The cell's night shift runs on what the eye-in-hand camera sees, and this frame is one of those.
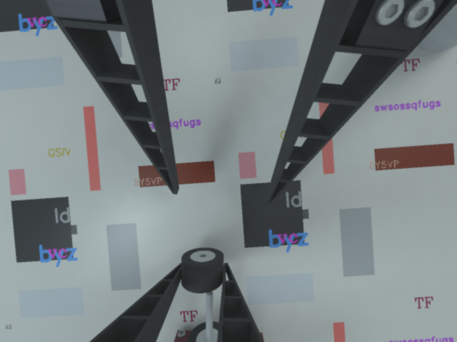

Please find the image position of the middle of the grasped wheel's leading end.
(202, 280)

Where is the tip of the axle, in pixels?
(209, 291)

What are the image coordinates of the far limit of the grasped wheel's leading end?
(203, 269)

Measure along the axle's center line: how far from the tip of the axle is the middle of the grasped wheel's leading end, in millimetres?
5 mm

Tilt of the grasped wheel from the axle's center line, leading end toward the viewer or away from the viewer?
toward

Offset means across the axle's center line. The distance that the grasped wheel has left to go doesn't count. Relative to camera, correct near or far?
Near

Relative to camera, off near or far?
Far

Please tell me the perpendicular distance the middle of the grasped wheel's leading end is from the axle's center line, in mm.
8
